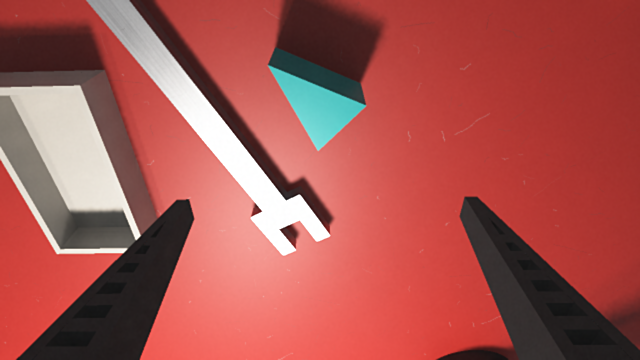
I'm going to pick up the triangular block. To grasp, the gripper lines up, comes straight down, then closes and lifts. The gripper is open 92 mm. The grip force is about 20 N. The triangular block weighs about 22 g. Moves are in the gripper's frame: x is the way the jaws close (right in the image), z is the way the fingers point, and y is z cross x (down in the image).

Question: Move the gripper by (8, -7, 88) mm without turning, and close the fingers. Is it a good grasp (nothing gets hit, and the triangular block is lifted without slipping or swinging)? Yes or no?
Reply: Yes
